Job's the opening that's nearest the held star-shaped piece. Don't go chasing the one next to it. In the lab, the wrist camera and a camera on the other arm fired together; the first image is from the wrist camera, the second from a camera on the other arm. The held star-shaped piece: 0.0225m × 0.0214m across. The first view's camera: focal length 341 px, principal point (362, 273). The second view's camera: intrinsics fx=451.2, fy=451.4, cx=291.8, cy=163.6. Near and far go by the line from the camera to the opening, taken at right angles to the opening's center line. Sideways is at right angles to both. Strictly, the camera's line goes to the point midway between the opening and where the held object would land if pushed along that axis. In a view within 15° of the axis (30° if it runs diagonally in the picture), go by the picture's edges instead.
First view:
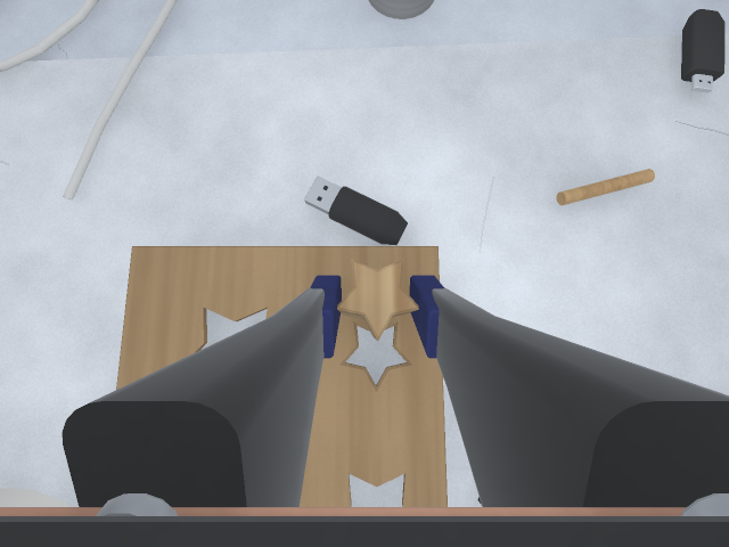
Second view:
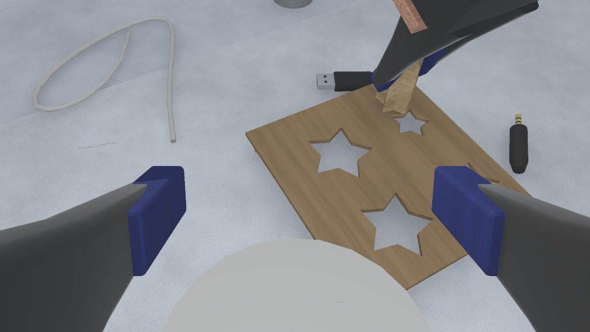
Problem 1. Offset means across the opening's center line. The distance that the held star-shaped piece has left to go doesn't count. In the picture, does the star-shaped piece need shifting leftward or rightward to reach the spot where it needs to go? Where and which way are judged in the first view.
It needs shifting rightward.
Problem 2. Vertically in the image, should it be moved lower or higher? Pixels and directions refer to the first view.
Lower
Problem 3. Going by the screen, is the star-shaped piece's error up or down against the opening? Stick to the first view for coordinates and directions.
The error is up on the screen.
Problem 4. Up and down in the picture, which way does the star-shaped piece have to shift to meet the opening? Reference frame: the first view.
Down
